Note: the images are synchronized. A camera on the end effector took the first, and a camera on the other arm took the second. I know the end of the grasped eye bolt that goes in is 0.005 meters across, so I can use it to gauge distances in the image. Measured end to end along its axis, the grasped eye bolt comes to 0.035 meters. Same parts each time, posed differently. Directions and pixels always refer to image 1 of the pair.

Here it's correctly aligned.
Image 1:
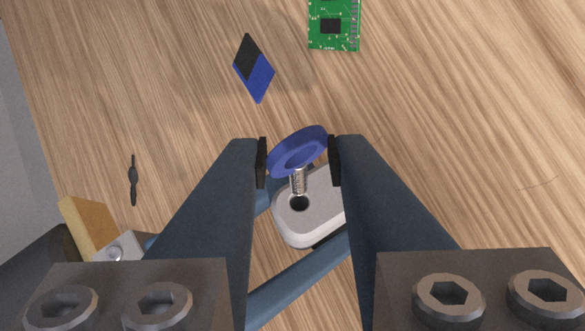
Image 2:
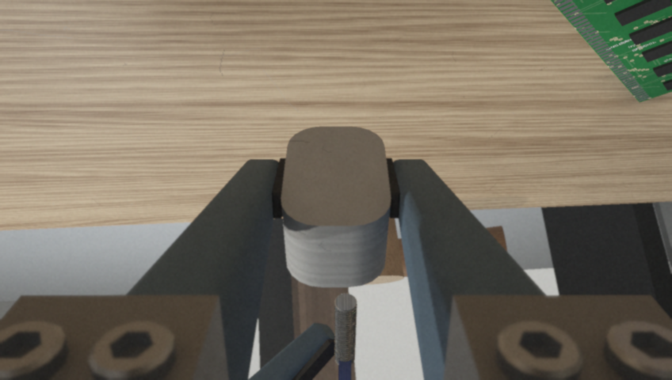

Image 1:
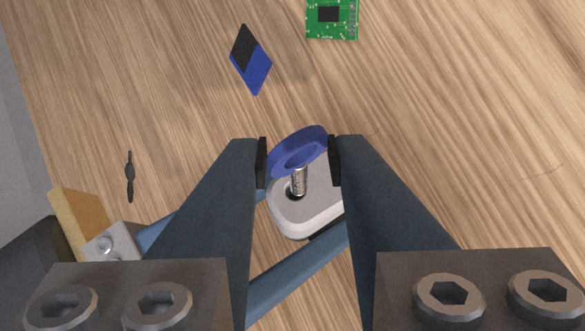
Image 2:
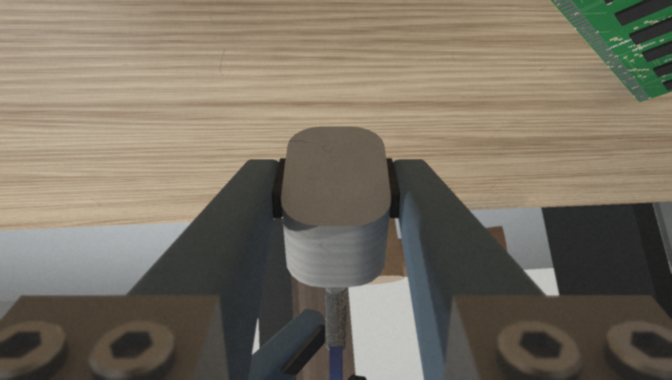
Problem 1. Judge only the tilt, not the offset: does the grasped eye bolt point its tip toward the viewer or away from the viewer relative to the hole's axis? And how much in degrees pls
0°
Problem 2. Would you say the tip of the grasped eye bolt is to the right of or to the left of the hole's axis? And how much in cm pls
Right, 0.11 cm
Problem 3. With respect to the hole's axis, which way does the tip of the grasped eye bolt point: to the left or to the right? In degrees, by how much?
0°
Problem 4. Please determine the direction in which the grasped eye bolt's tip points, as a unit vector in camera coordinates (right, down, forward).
[0.02, 0.35, 0.94]
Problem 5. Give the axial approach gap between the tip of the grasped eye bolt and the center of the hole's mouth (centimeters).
0.81 cm

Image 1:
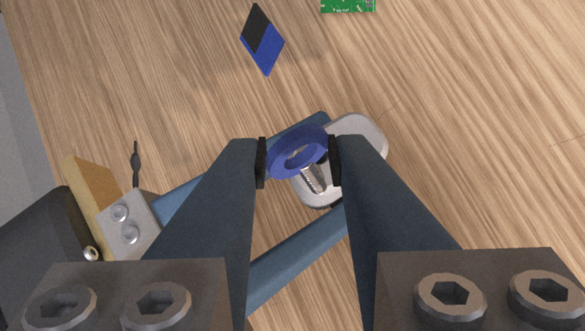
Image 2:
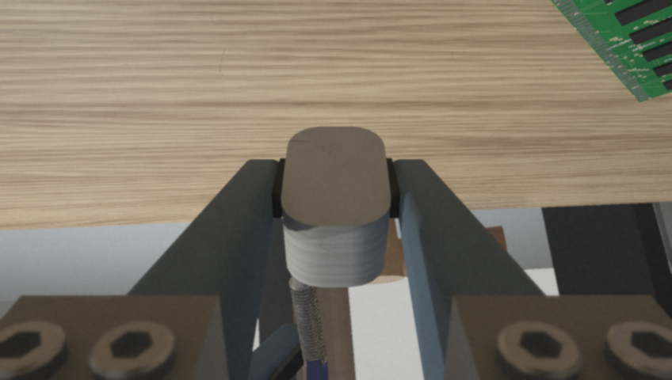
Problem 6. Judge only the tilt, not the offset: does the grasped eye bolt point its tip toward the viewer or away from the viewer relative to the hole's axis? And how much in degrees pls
Away, 2°
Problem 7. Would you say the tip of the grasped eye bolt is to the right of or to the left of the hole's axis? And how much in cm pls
Right, 0.10 cm
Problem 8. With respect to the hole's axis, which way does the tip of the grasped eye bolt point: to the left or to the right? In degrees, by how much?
Right, 12°
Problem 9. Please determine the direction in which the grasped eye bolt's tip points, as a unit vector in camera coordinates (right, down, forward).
[0.23, 0.34, 0.91]
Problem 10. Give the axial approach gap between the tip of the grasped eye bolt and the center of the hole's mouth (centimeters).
0.06 cm

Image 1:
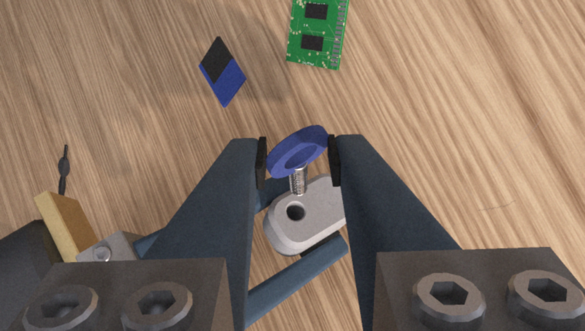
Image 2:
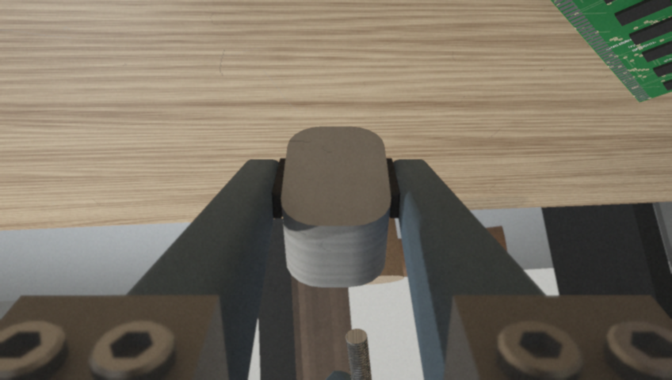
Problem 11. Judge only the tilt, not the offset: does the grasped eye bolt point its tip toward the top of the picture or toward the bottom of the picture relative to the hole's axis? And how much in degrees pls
0°
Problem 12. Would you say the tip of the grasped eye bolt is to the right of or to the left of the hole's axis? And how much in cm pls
Left, 0.34 cm
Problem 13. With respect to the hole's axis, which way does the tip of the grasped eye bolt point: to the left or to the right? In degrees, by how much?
Right, 11°
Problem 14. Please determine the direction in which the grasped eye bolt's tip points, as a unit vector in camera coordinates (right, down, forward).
[0.02, 0.35, 0.94]
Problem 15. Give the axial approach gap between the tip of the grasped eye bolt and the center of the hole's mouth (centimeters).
2.28 cm

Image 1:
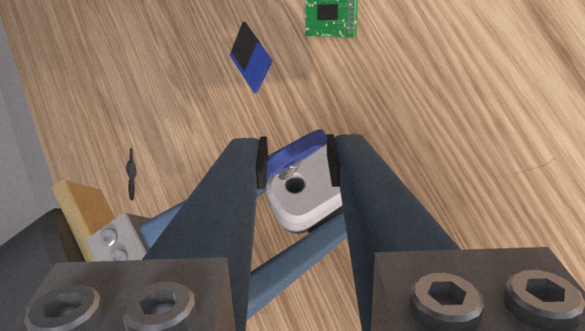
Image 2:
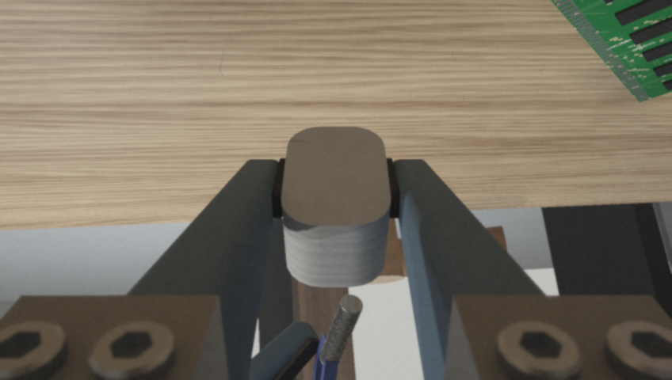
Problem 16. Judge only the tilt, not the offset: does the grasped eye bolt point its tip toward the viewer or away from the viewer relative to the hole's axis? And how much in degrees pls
Away, 11°
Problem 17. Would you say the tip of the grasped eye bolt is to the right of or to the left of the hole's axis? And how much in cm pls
Left, 0.29 cm
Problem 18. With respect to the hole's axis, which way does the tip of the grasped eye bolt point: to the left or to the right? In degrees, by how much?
Left, 7°
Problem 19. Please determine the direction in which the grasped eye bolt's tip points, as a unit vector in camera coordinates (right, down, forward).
[-0.12, 0.18, 0.98]
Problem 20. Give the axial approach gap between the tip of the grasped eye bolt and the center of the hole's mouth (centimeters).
1.12 cm

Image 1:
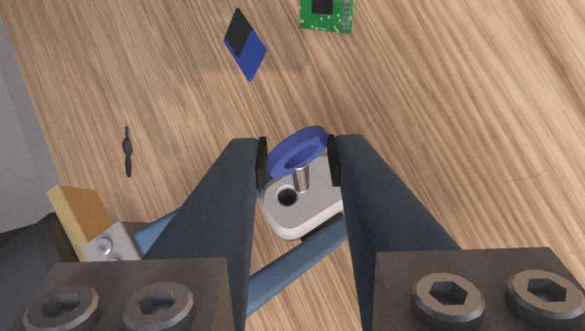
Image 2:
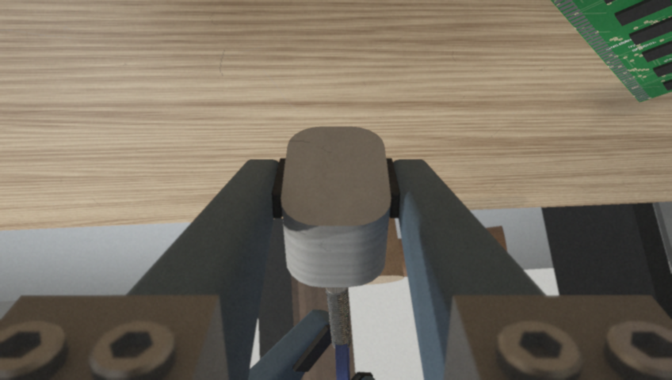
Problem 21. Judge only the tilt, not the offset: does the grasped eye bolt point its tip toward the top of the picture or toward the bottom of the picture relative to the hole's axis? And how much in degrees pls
Down, 3°
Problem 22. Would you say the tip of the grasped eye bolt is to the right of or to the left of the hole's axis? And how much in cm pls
Right, 0.44 cm
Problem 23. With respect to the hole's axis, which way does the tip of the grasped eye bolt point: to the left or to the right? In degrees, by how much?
Right, 2°
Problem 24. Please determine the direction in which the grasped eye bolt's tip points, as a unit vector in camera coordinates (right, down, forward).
[0.05, 0.32, 0.95]
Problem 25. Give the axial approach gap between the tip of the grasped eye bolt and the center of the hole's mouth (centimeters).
1.32 cm
